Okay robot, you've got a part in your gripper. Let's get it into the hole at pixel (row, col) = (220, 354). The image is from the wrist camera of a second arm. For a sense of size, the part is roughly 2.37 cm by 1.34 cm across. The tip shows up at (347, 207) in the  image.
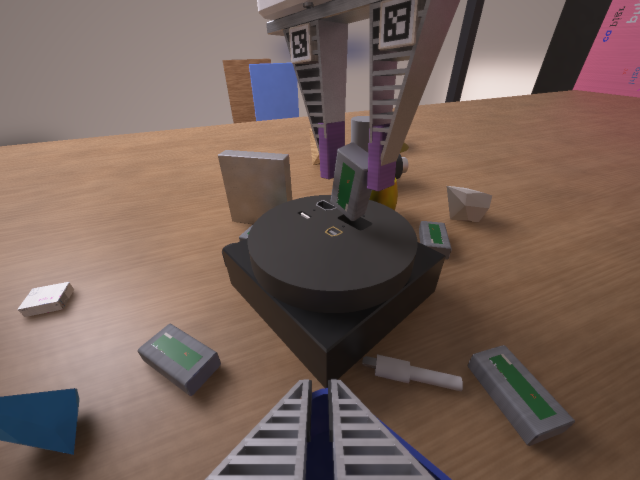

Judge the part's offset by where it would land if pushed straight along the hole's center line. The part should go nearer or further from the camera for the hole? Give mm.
Further, 5.7 mm.
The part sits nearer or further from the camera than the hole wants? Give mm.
Nearer, 5.7 mm.
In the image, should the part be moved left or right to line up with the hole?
Right
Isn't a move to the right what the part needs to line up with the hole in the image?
Yes
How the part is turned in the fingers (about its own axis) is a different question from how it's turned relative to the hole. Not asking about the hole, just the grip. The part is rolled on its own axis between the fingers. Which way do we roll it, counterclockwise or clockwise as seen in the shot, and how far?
Counterclockwise, 6°
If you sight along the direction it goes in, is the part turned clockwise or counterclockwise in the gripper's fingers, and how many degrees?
Clockwise, 6 degrees
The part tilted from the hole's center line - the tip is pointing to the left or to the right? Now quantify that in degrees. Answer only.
Left, 7°
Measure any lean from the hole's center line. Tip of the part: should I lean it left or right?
Right.
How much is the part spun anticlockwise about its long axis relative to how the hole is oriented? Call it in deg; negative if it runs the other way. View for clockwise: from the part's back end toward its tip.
0
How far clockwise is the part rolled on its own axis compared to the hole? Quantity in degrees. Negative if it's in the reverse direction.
0
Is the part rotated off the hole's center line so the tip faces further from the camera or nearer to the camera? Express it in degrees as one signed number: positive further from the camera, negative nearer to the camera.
+18
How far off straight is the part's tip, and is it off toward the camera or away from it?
18°, away from the camera
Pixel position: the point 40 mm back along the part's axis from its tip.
(357, 161)
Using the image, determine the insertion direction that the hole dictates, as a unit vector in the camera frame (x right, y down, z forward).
[0.01, 0.82, 0.57]
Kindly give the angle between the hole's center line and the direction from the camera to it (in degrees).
59°
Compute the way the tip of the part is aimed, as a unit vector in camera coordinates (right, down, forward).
[-0.07, 0.59, 0.80]
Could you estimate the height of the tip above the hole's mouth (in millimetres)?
13.7 mm
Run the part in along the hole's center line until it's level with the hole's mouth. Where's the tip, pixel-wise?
(346, 224)
